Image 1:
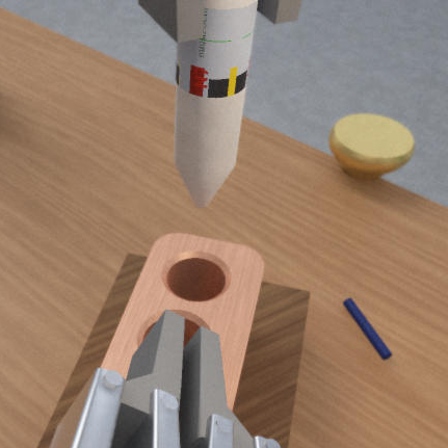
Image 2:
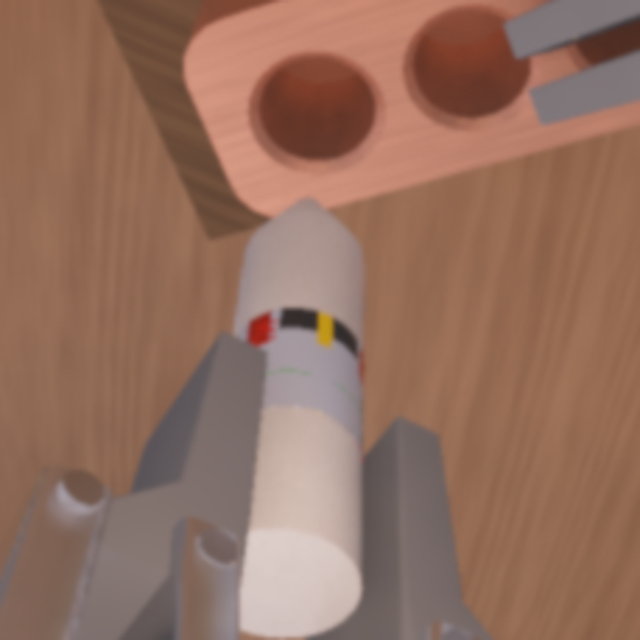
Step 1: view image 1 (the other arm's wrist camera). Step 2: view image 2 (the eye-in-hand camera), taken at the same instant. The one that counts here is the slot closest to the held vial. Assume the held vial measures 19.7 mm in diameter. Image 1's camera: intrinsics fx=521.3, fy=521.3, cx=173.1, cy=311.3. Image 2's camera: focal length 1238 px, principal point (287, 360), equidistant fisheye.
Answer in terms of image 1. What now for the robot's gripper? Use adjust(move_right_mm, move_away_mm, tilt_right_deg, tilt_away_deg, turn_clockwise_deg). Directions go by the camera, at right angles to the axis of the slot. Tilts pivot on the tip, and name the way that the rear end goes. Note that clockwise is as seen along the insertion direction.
adjust(0.5, -0.7, 0, 0, 0)

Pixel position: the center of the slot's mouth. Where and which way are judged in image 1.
(196, 275)

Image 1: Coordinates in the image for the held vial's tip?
(201, 203)

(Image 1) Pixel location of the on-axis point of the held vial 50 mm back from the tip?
(213, 56)

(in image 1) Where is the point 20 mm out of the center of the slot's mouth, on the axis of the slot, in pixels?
(199, 238)

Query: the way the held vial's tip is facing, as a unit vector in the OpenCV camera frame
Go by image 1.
[-0.02, 0.62, 0.78]

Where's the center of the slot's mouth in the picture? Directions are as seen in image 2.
(316, 114)

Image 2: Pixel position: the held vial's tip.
(308, 209)

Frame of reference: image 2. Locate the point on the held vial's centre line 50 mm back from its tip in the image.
(294, 389)

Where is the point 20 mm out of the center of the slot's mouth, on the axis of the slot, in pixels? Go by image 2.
(313, 162)

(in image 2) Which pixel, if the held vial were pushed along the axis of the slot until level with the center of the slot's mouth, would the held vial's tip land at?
(315, 117)

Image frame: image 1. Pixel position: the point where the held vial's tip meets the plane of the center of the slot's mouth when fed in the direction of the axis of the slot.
(195, 274)

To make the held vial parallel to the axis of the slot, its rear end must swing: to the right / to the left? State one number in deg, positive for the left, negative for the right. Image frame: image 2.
0.1

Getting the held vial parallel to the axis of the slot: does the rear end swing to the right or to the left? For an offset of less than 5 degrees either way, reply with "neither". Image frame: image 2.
neither
